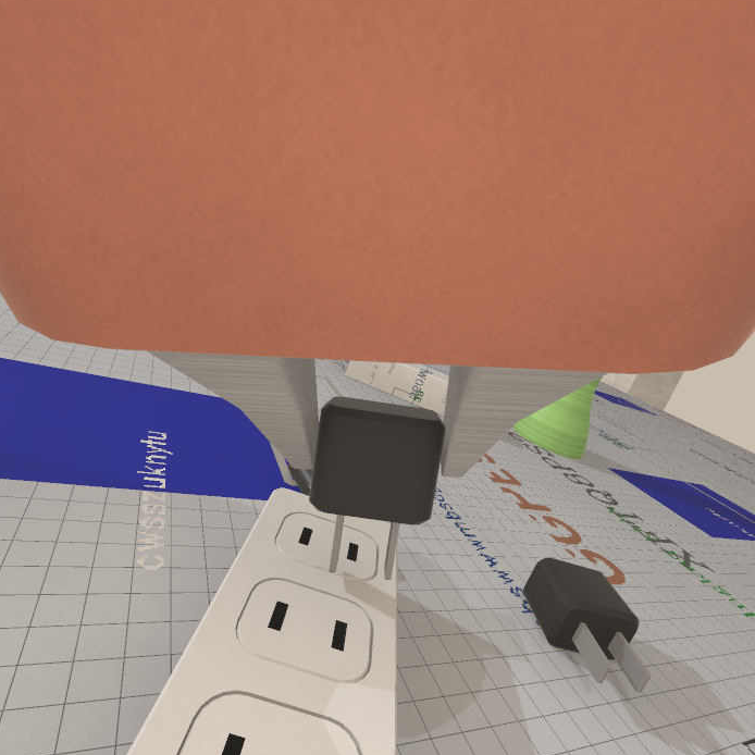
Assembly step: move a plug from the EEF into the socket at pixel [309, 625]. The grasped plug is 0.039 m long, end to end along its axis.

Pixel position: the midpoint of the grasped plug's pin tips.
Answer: (360, 570)
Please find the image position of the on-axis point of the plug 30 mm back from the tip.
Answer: (379, 445)
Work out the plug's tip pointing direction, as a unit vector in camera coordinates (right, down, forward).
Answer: [-0.15, 0.98, 0.11]
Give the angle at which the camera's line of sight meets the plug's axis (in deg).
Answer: 62°
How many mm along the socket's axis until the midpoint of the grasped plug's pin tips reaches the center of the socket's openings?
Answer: 3.1 mm
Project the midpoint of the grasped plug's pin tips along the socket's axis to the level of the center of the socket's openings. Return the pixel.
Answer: (356, 580)
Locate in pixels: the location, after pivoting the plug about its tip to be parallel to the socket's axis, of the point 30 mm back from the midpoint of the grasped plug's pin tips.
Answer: (405, 458)
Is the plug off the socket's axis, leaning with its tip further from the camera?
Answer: No
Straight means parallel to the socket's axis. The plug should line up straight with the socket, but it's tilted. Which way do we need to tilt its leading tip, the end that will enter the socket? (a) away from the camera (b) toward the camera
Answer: a
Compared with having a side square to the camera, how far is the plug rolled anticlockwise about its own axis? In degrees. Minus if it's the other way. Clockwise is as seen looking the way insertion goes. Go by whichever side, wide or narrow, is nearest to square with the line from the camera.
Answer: +1
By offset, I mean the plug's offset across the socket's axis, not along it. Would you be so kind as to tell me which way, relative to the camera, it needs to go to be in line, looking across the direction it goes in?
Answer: Toward the camera
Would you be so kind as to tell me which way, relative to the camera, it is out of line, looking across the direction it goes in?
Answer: Away from the camera
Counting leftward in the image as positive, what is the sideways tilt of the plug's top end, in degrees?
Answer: 13°
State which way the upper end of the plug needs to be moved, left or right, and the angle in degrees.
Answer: Right, 13 degrees
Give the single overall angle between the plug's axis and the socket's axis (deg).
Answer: 14°
